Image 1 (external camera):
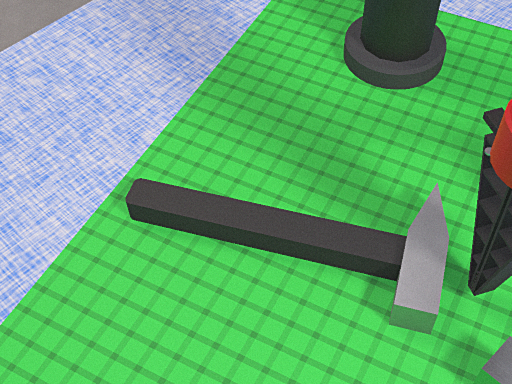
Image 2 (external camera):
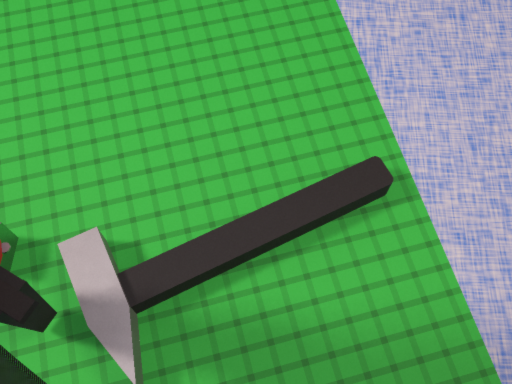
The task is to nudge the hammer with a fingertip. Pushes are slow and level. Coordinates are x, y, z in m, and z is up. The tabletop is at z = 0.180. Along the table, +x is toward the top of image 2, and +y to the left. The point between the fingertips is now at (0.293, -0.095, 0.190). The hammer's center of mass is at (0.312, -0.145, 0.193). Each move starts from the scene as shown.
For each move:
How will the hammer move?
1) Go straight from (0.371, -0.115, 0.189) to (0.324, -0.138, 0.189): It slides along with almost no turn.
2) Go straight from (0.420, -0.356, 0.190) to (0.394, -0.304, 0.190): It slides along with almost no turn.
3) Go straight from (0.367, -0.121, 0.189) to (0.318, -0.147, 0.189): It slides along with almost no turn.
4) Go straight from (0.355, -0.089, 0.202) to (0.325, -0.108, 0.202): It slides, and turns counterclockwise by about 10° (seen from above).
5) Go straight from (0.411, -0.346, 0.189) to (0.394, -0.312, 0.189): It slides along with almost no turn.
